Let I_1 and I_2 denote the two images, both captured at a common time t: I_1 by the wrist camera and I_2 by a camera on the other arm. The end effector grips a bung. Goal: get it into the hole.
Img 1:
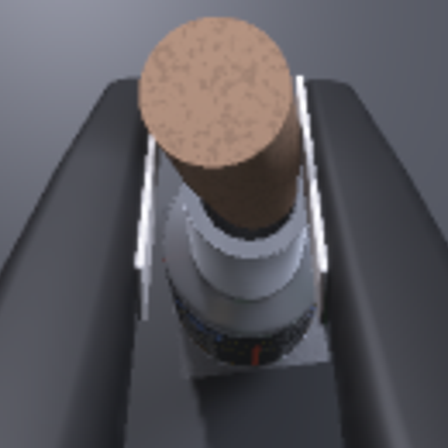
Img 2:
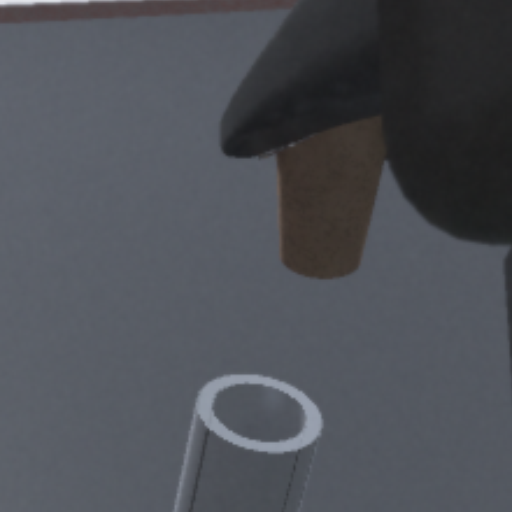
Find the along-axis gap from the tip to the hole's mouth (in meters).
0.0360
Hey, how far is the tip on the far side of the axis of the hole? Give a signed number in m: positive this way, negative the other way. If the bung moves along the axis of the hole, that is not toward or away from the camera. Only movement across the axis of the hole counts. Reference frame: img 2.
-0.0076
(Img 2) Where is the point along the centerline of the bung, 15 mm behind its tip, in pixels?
(328, 169)
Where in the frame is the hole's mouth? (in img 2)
(259, 412)
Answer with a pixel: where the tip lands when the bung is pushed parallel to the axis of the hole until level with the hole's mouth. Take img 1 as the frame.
(249, 242)
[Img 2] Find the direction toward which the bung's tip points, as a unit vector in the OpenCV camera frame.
[-0.03, 0.82, 0.57]
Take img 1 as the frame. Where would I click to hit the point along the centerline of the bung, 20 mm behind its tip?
(232, 131)
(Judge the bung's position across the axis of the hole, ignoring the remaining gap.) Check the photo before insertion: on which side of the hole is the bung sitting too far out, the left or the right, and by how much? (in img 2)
The right, 3.6 mm
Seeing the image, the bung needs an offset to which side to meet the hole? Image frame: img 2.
The left
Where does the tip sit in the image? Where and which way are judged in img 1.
(252, 180)
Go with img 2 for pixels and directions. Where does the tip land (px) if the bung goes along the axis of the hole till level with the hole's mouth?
(274, 443)
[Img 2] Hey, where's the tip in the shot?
(320, 256)
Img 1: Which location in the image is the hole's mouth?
(248, 188)
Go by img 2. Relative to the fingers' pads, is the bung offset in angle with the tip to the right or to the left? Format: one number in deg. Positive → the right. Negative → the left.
8
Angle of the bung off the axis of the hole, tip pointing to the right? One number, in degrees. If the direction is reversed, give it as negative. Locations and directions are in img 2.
7
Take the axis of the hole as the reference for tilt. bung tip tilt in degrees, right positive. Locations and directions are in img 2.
7
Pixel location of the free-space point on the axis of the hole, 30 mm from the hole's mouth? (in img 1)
(250, 131)
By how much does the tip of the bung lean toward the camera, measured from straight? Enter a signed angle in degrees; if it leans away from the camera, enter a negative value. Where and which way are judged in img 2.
-3°
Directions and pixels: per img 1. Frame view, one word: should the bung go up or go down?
up
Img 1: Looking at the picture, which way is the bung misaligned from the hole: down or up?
Down
